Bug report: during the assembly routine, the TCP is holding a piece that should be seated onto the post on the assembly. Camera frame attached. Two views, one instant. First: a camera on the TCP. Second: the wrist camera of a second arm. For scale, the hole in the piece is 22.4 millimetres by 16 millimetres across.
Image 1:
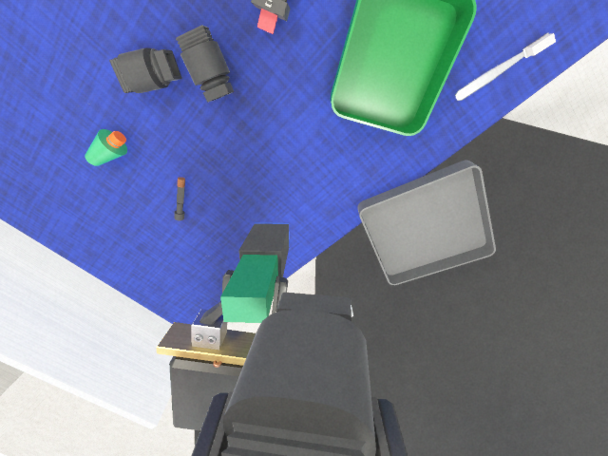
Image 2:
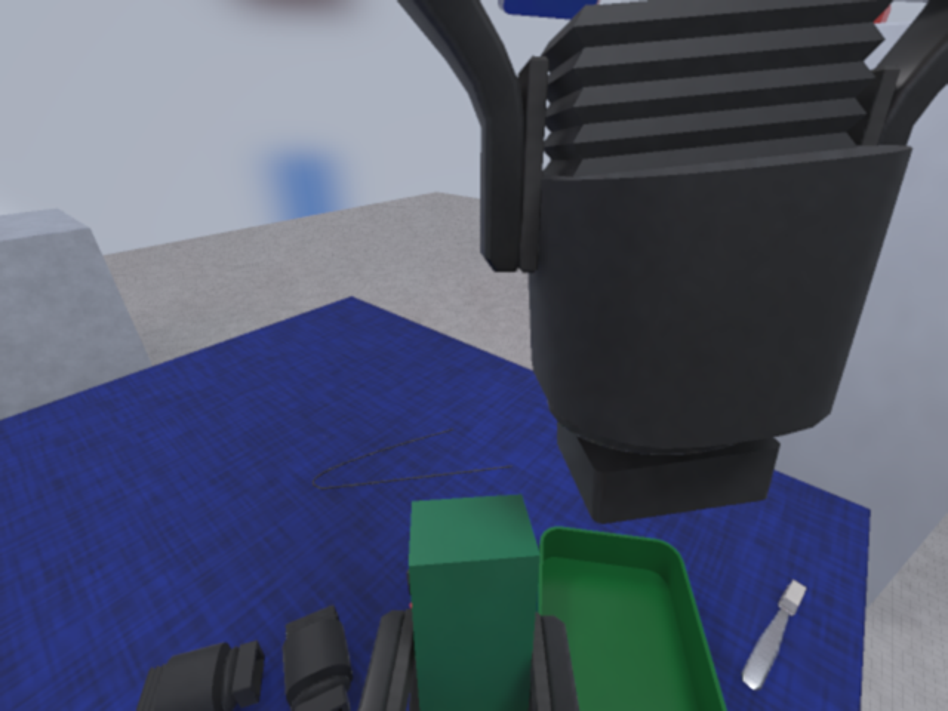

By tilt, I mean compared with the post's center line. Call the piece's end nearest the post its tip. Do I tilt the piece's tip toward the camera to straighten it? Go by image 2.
Yes.
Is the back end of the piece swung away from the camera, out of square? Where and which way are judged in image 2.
No
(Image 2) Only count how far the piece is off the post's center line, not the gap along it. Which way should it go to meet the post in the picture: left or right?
Left
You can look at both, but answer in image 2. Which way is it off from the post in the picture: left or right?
Right
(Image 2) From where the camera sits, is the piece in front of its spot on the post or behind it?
behind
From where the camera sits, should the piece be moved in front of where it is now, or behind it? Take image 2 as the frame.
in front
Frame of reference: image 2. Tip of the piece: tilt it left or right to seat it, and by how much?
Left by 4°
